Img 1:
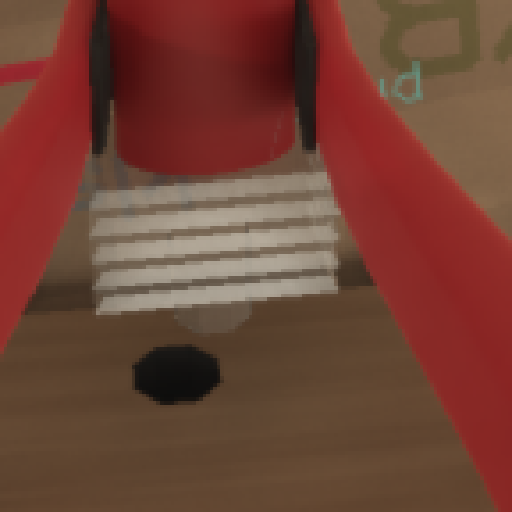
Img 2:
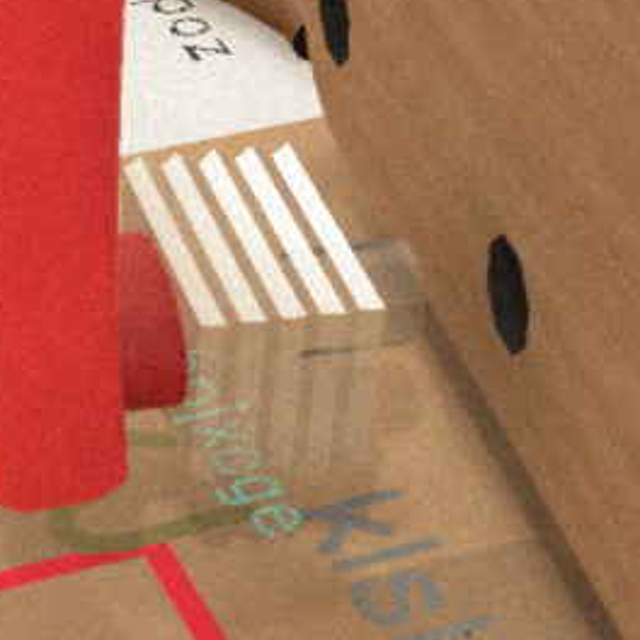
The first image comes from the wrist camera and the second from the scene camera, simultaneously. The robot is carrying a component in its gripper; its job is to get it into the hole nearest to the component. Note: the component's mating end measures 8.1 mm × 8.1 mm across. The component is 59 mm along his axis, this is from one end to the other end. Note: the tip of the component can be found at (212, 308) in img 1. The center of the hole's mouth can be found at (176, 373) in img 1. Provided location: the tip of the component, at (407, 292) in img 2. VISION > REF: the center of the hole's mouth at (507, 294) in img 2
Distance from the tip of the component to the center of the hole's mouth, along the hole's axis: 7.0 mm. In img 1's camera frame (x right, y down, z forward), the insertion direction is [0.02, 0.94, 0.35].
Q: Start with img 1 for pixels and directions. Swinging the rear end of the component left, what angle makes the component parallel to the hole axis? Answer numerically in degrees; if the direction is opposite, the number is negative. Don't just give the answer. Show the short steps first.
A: Tip at (212, 308)
30 mm back along its center line: (203, 60)
If it were straight, that would be at (206, 50)
The difference has a component of 4.2 px left
At about 10.26 px/mm, that's 4.2 / 10.26 = 0.4 mm
Its rear end leans asin(0.4 / 30) = 1° that way, so its tip points right
Answer: -1
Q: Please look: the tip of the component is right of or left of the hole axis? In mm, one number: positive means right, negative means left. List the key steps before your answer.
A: Tip at (212, 308), hole at (176, 373)
Gap along the axis ≈ 7.0 mm
Pushed straight in, it lands at (213, 362)
Its miss has a component of 36.7 px right
Scale that way ≈ 9.3 px/mm
Offset = 36.7 / 9.3 = 3.9 mm
Answer: +3.9
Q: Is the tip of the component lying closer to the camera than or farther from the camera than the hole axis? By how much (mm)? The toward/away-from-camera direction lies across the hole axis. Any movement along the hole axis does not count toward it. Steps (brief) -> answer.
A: Img 1: tip at (212, 308), hole at (176, 373)
Img 2: tip at (407, 292), hole at (507, 294)
Let g be the gap along the axis, d the offset away from img 1's camera, and s the offset to the right in img 1
s ≈ 3.9 mm
In img 1 it looks 6.4 mm out along the axis: 0.78 g + 0.62 d - 0.01 s = 6.4
In img 2 it looks -1.4 mm across the axis (down is positive): 0.75 d - 0.66 s = -1.4
Solving: g = 7.0 mm, d = 1.6 mm
Answer: farther, 1.6 mm
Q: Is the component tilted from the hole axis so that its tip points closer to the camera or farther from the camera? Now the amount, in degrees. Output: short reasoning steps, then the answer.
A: Tip at (212, 308)
30 mm back along its center line: (203, 60)
If it were straight, that would be at (206, 50)
The difference has a component of 9.2 px closer to the camera
At about 4.43 px/mm, that's 9.2 / 4.43 = 2.1 mm
Its rear end leans asin(2.1 / 30) = 4° that way, so its tip points farther from the camera
Answer: farther, 4°
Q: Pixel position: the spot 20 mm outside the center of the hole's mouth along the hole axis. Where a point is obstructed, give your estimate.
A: (171, 210)
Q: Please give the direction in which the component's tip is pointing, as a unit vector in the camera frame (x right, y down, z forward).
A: [0.03, 0.91, 0.41]
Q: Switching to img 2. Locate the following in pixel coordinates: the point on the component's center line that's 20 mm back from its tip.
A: (164, 317)
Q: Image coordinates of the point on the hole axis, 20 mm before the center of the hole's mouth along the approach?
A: (263, 331)
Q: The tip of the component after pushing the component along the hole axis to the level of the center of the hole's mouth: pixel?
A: (489, 279)
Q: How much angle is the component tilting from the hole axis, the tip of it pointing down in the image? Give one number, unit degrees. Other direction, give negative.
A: +2
